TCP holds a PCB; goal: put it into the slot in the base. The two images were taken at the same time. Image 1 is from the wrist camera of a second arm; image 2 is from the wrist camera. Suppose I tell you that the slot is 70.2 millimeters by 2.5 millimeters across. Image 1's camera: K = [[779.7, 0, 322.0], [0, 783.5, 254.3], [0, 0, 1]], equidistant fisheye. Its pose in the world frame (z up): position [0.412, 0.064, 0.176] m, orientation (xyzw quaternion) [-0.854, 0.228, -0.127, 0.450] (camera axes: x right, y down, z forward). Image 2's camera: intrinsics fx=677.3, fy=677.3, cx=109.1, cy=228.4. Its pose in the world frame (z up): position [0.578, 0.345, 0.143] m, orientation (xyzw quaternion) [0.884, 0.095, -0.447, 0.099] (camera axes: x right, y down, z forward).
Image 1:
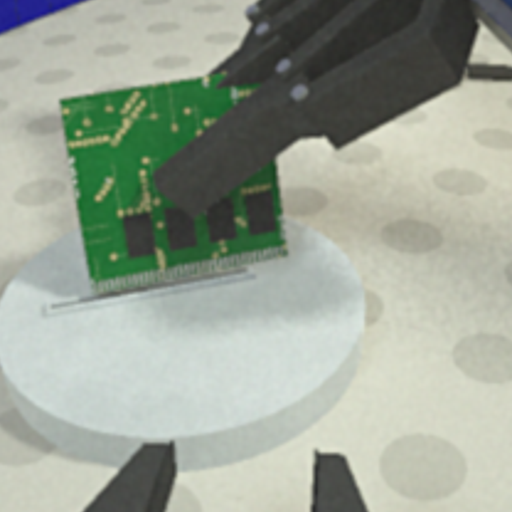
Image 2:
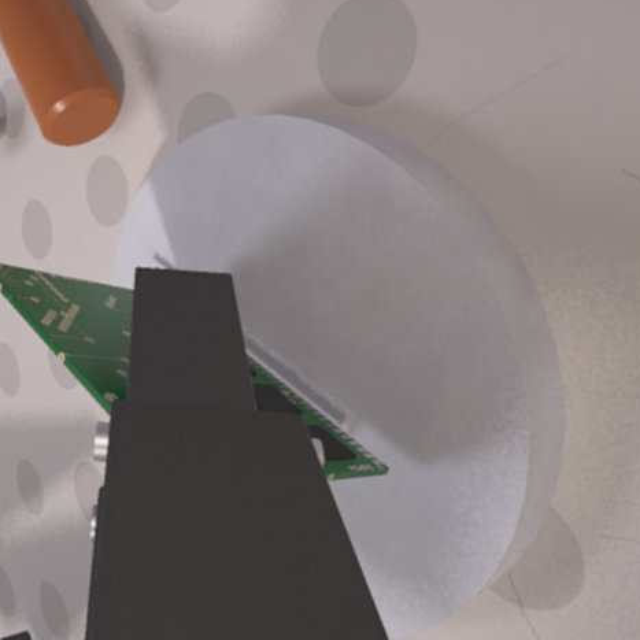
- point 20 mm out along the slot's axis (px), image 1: (143, 238)
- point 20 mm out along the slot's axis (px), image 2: (176, 349)
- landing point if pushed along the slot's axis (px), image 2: (275, 370)
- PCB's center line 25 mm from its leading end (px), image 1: (180, 203)

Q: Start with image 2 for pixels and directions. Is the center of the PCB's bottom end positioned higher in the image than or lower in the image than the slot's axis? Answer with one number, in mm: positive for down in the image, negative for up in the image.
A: +11

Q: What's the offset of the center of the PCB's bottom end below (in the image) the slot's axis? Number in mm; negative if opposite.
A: +11
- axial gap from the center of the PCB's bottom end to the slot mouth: 3 mm
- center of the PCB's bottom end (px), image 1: (191, 274)
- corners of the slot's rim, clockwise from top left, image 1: (51, 303), (245, 267), (247, 271), (51, 307)
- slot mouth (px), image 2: (234, 334)
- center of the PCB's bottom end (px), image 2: (266, 373)

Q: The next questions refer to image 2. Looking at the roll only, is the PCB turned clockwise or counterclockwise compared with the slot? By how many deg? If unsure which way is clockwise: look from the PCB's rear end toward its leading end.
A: 1° counterclockwise

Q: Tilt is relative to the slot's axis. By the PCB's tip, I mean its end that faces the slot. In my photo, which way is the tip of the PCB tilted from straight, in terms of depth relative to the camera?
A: Away from the camera

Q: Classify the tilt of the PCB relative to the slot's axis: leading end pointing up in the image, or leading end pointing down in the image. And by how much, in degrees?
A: 13° down

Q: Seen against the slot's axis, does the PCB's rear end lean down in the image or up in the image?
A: up
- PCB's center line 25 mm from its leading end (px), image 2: (202, 367)
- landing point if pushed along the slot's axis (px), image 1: (192, 281)
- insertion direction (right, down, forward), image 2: [0.81, -0.09, 0.58]
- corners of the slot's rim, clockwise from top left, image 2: (155, 266), (342, 415), (338, 424), (153, 273)
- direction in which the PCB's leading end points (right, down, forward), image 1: [0.10, 0.95, 0.30]
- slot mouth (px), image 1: (149, 287)
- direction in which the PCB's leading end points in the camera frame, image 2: [0.71, 0.20, 0.67]

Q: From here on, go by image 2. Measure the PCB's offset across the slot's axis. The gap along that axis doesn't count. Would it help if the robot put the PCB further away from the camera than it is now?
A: Yes

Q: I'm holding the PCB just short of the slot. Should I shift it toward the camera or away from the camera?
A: I should shift it away from the camera.

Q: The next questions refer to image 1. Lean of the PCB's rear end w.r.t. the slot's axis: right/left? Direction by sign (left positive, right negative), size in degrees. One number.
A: +2

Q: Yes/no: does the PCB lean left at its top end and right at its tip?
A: yes

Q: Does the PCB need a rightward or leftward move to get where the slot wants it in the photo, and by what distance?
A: Leftward, 15 mm

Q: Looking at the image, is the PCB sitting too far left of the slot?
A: No
